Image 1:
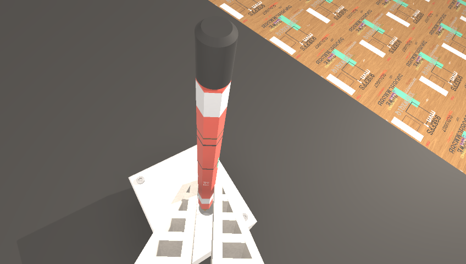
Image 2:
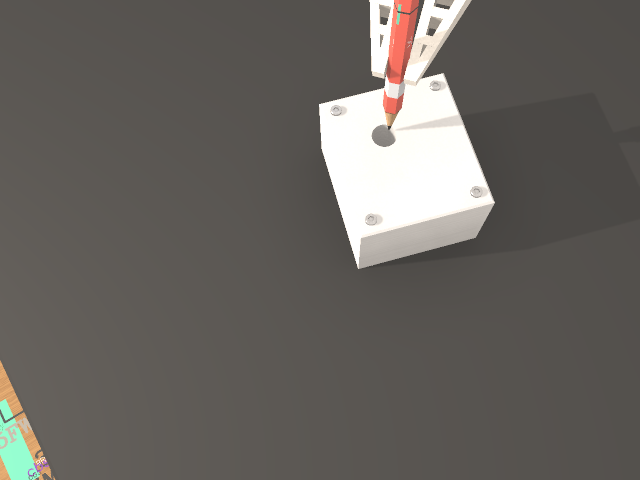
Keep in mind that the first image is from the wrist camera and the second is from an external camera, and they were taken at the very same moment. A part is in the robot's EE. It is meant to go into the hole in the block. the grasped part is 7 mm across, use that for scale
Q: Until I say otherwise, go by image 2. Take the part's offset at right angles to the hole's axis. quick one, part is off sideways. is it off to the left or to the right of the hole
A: to the right
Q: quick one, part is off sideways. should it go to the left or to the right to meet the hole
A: to the left
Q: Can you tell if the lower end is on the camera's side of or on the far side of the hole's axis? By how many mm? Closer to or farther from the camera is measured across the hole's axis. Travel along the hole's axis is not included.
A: far side, 2 mm
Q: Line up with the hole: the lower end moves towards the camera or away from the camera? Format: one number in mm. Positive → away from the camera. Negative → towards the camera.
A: -2
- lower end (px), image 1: [204, 210]
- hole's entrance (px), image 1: [207, 206]
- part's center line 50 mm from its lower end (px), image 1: [206, 181]
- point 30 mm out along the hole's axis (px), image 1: [208, 191]
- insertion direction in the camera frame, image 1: [-0.11, 0.49, 0.87]
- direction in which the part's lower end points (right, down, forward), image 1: [-0.11, 0.49, 0.87]
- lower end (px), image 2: [389, 129]
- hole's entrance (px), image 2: [384, 135]
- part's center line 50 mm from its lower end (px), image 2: [399, 49]
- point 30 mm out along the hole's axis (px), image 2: [389, 92]
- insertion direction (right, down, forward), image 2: [0.03, 0.34, 0.94]
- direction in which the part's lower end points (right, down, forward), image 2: [0.03, 0.34, 0.94]
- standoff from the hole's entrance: 2 mm
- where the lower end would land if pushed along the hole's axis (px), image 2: [388, 131]
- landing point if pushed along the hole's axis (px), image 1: [204, 211]
